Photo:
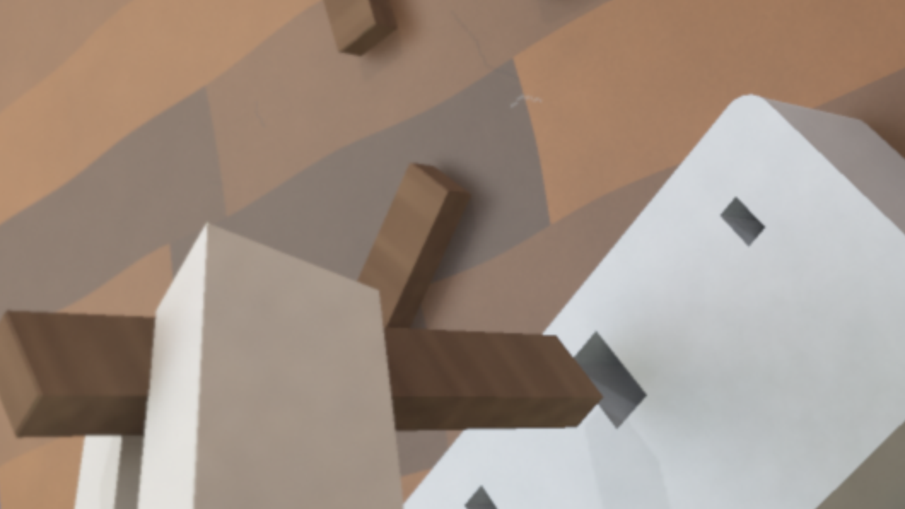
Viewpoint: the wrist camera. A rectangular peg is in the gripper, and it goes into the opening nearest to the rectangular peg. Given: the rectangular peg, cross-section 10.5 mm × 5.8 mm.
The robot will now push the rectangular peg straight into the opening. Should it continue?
Yes. It's lined up and straight, so push it straight in.
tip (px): (567, 381)
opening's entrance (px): (606, 379)
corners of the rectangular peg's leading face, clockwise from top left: (557, 335), (605, 397), (578, 428), (532, 365)
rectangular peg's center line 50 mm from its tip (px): (272, 376)
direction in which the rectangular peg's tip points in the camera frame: [0.78, 0.13, 0.62]
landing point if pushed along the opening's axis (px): (604, 381)
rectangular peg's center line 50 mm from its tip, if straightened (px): (271, 377)
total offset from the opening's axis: 0.04 cm
